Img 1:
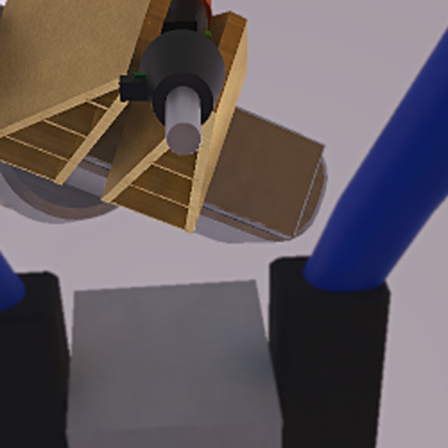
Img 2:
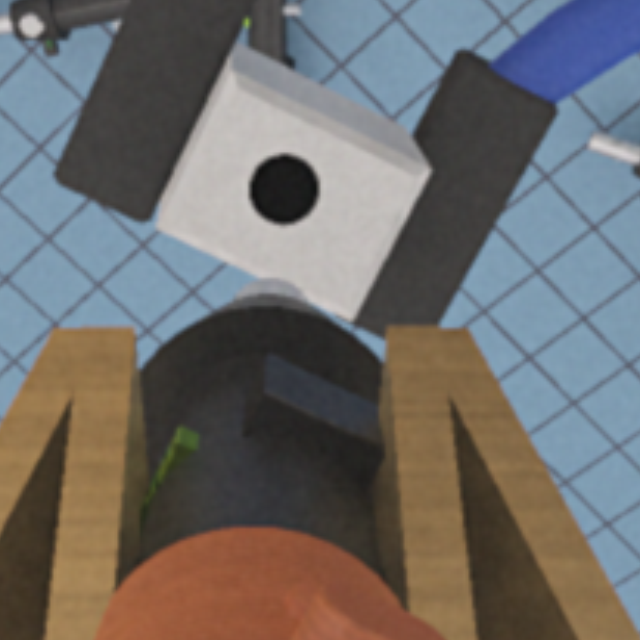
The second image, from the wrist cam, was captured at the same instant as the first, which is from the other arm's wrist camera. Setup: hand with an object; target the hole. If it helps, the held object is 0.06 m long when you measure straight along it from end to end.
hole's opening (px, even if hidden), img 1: (179, 332)
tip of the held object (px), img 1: (183, 139)
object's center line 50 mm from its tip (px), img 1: (180, 9)
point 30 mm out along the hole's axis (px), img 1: (167, 189)
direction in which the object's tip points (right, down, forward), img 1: [0.03, 0.67, -0.74]
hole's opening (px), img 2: (284, 189)
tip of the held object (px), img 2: (270, 319)
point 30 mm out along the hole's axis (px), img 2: (301, 283)
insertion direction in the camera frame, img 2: [-0.02, -0.36, 0.93]
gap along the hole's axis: 43.2 mm
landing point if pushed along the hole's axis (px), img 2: (255, 173)
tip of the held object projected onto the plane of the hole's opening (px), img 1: (205, 329)
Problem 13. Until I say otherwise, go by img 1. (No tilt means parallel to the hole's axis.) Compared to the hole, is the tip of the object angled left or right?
Left.
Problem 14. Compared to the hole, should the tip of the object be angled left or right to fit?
Right.
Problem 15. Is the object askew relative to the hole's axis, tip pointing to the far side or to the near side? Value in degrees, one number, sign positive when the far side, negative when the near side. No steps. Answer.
-1
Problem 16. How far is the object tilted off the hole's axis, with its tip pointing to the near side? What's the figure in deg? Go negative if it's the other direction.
1
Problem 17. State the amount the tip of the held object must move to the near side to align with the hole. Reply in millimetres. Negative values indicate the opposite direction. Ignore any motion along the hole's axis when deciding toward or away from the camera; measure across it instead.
-0.1
